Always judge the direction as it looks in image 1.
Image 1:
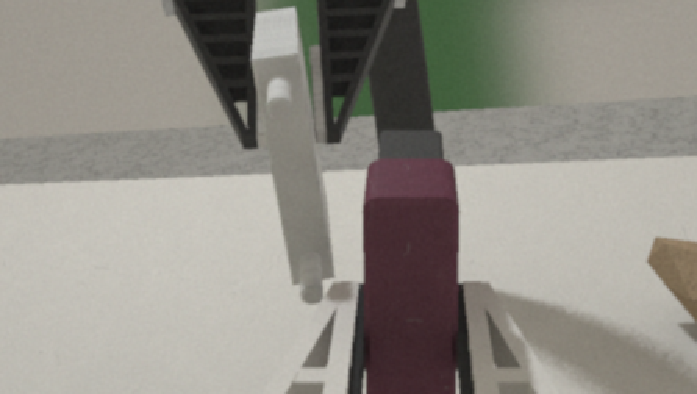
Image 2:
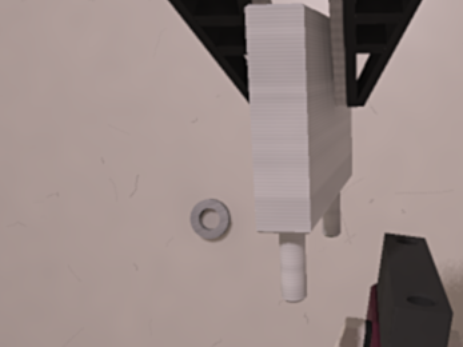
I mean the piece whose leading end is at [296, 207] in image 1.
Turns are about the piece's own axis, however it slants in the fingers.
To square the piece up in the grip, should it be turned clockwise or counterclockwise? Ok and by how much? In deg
6.5 degrees clockwise

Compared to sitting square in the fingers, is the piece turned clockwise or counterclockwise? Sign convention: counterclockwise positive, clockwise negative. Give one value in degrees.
6.5
